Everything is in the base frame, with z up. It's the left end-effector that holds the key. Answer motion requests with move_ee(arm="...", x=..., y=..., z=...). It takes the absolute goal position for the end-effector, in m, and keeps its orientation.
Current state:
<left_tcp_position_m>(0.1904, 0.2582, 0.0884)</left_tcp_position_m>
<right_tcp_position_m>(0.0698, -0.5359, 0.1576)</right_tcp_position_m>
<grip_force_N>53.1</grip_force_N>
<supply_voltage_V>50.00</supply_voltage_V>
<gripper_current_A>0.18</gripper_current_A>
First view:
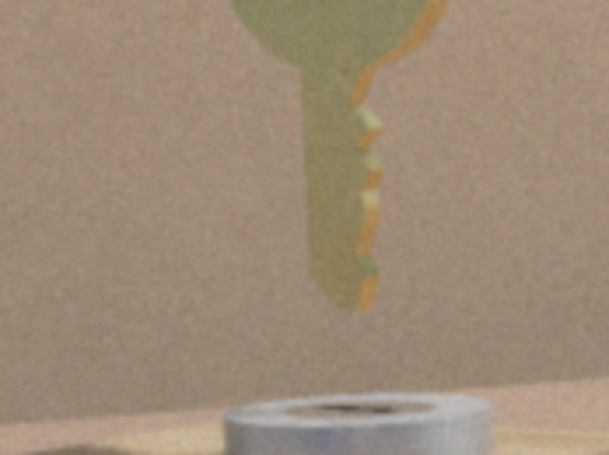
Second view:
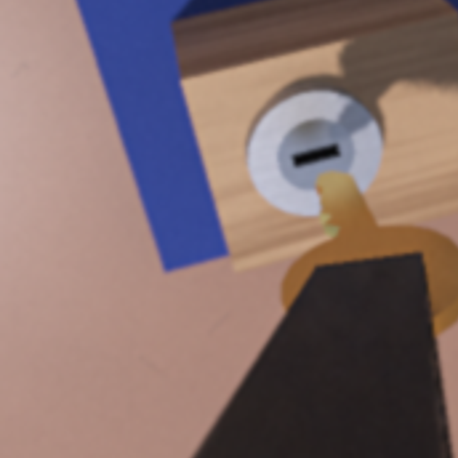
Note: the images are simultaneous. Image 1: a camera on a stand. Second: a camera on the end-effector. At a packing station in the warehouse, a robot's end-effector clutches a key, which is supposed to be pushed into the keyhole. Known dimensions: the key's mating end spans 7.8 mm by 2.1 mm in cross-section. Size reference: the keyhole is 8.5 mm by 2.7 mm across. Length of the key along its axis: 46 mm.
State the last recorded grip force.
53.1 N
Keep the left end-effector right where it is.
move_ee(arm="left", x=0.1904, y=0.2582, z=0.0884)
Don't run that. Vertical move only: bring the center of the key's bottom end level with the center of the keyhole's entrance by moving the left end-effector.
move_ee(arm="left", x=0.1904, y=0.2582, z=0.0794)
